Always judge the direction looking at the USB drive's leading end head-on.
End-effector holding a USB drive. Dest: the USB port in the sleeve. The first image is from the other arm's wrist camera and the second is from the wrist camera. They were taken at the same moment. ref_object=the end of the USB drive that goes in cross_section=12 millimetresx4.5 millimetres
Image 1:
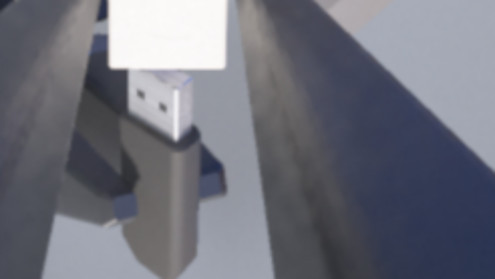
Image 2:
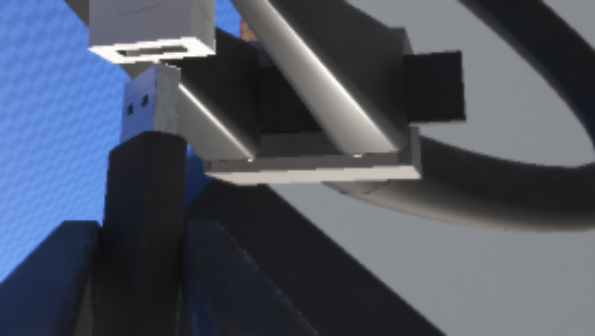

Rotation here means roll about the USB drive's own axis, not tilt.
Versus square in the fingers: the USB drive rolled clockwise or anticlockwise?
anticlockwise
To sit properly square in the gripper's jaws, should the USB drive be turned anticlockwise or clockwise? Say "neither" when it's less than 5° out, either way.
clockwise
